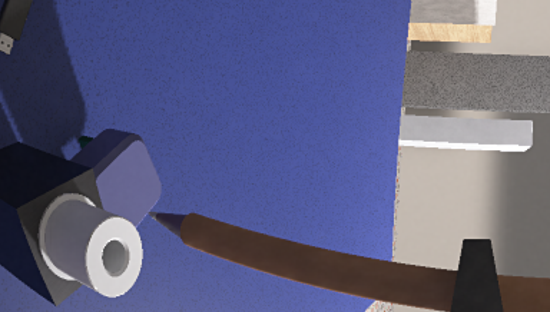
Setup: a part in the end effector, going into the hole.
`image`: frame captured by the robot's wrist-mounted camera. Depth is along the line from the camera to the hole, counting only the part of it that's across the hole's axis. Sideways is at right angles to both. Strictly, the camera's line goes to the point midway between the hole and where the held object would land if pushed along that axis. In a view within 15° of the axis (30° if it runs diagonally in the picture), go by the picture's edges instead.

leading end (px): (149, 213)
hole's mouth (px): (116, 257)
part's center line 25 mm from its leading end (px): (208, 235)
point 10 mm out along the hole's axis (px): (137, 266)
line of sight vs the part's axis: 43 deg
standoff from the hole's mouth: 12.0 mm
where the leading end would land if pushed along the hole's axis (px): (123, 204)
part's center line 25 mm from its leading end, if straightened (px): (213, 231)

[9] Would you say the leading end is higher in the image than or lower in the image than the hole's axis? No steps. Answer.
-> higher

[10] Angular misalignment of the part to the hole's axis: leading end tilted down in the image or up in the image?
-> up

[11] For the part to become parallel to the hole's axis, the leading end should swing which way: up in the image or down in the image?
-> down

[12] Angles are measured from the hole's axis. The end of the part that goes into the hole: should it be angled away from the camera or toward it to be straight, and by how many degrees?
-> Toward the camera, 4°
